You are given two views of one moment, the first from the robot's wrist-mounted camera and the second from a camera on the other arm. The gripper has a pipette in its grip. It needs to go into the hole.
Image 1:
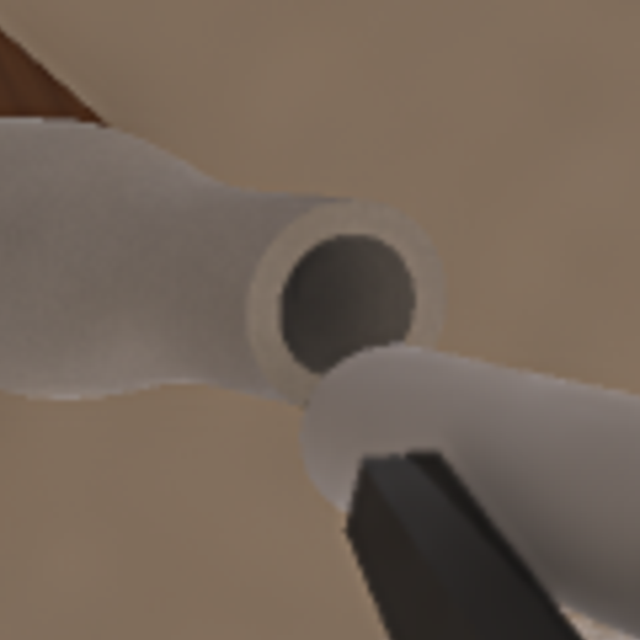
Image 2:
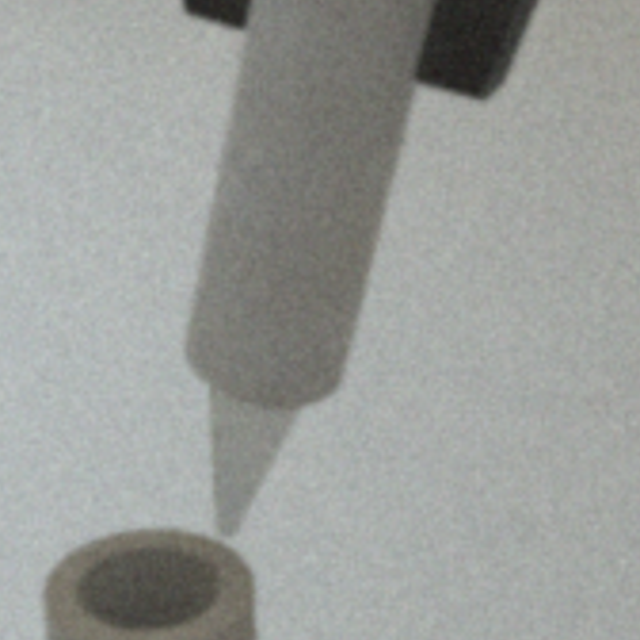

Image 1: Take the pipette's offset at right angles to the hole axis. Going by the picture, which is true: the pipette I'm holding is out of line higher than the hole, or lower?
lower

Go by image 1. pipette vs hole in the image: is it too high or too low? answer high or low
low

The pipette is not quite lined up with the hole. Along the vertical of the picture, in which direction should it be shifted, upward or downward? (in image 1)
Upward

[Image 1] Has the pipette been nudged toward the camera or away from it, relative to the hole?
Toward it

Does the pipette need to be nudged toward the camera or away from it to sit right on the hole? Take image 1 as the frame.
Away from it

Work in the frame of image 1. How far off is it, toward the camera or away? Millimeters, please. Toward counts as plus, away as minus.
+2 mm

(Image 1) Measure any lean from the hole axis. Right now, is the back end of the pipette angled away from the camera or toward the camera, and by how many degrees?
Toward the camera, 14 degrees

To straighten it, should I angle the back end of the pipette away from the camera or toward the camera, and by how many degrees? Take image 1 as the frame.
Away from the camera, 14 degrees
